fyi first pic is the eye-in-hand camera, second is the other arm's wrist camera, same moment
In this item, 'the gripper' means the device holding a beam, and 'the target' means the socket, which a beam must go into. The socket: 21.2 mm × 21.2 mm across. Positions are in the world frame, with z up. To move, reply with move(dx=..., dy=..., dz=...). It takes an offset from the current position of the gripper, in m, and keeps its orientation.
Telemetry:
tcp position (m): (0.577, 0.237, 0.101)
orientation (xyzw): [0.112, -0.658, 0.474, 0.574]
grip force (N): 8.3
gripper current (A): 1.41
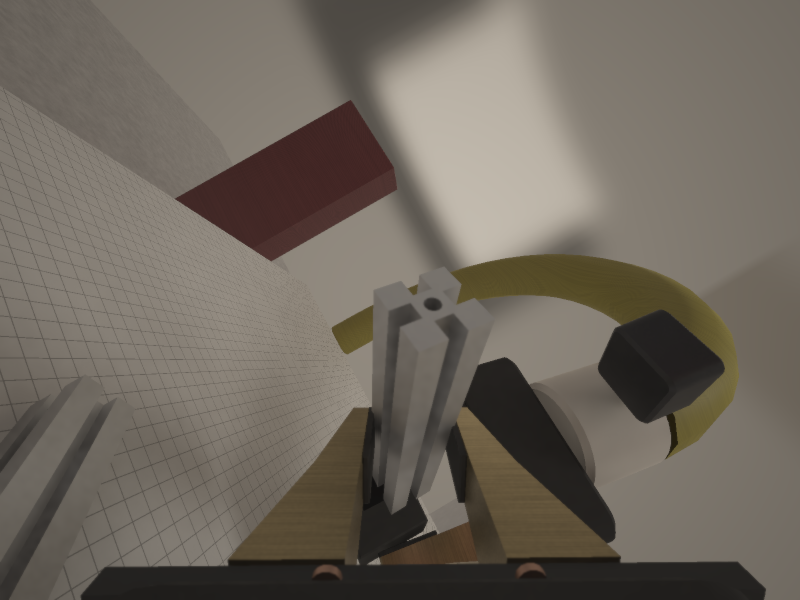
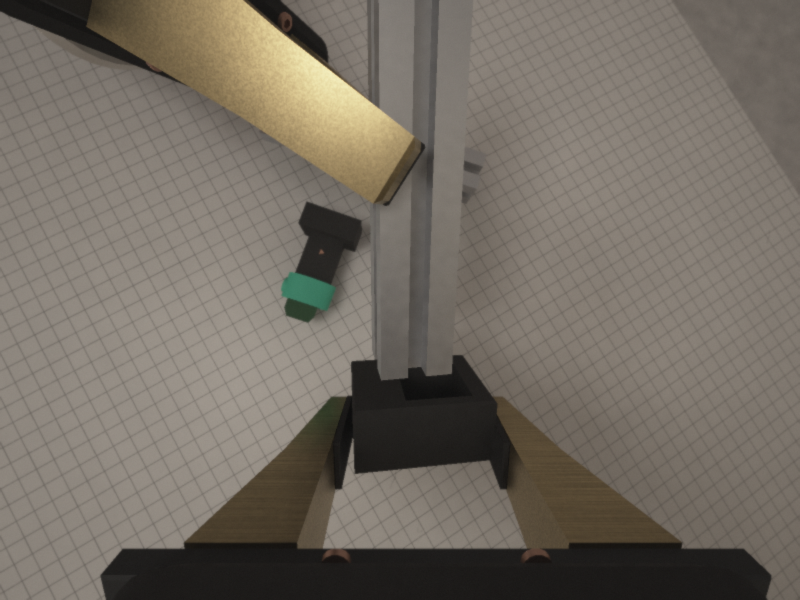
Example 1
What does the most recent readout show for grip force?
8.3 N
